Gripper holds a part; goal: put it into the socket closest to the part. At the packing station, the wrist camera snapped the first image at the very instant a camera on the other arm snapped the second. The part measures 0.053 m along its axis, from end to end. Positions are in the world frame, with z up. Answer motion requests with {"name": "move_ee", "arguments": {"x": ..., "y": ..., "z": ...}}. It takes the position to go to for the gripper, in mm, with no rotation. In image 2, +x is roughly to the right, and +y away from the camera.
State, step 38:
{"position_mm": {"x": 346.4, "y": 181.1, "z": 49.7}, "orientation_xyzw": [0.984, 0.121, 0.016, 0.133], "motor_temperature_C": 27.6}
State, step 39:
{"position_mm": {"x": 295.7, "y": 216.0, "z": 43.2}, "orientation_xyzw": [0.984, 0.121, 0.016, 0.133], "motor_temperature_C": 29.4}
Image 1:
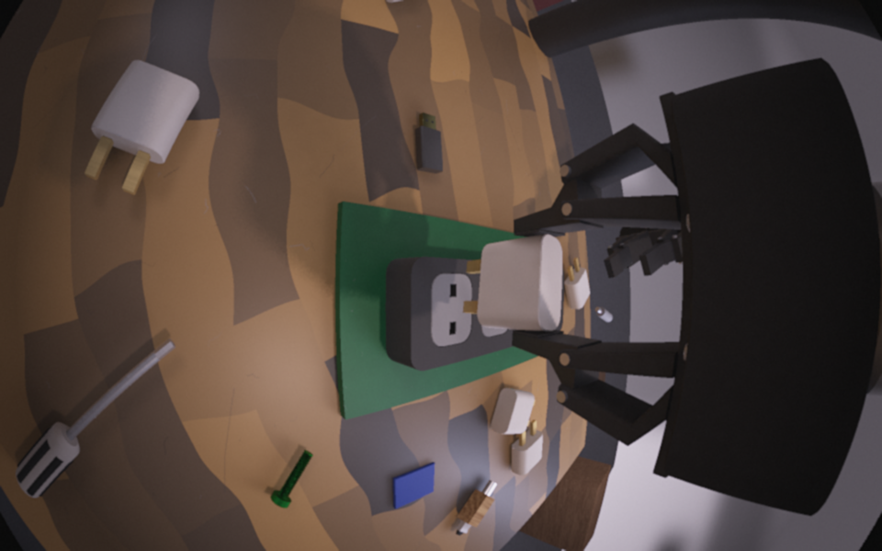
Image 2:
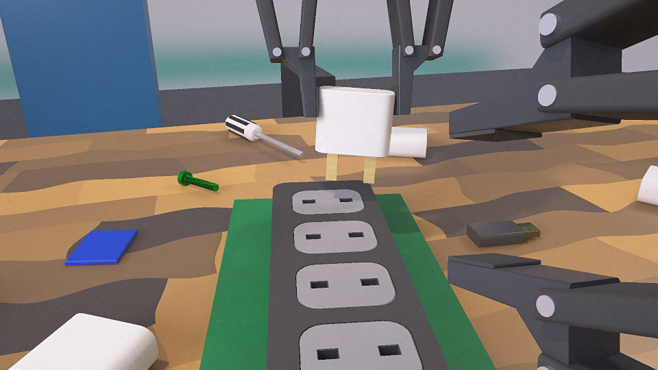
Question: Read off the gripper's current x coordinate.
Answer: 295.7 mm
